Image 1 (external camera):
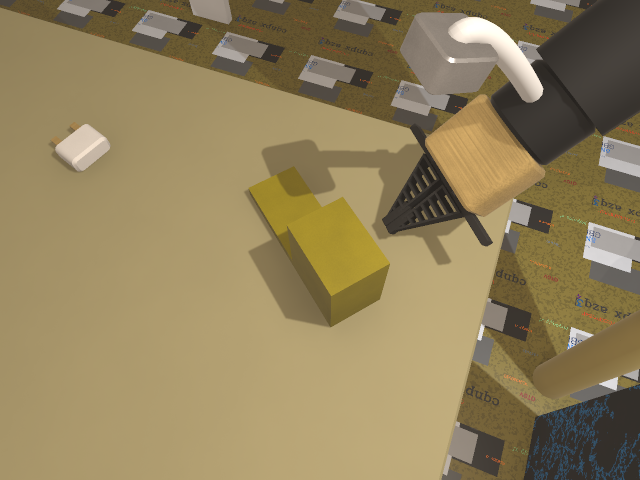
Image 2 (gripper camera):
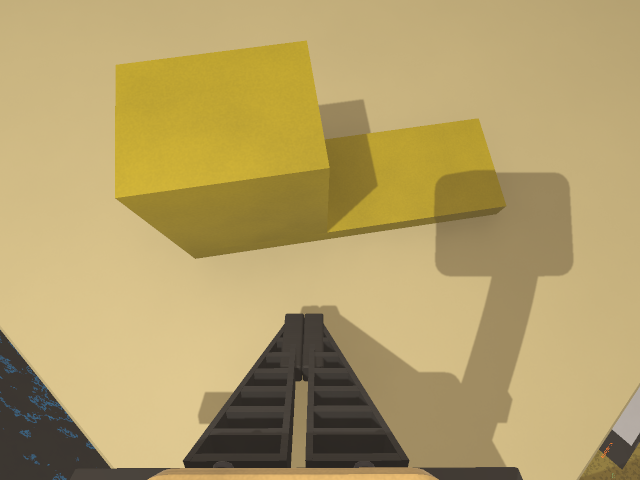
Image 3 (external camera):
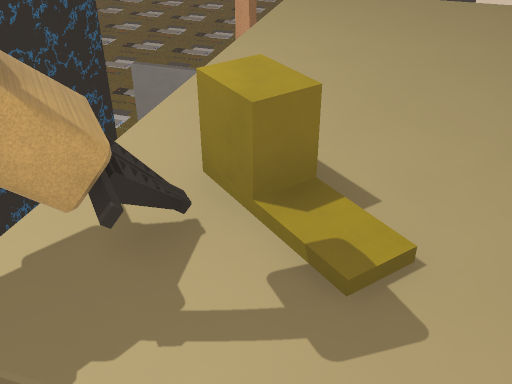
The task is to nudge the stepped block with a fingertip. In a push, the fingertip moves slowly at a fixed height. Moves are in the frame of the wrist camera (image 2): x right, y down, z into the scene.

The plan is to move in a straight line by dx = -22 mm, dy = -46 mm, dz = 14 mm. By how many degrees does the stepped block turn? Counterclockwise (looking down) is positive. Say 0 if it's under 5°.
-12

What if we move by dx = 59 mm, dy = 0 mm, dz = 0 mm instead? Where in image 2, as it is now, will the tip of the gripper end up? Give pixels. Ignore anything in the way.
(448, 320)

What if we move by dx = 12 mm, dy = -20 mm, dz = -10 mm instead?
(336, 273)

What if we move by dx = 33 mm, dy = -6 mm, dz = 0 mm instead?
(385, 306)

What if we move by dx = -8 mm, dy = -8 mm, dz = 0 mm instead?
(285, 299)
